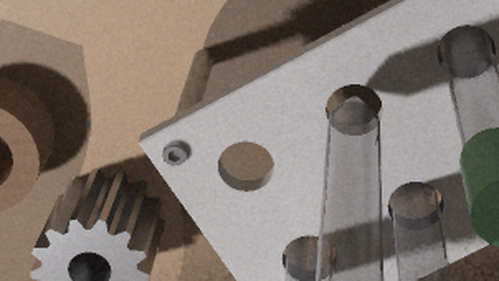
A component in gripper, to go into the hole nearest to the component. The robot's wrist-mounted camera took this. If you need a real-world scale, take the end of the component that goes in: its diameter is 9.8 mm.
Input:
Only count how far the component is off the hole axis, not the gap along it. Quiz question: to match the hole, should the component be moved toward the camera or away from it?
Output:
Away from it

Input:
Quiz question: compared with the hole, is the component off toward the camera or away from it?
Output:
Toward it

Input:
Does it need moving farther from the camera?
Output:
Yes.
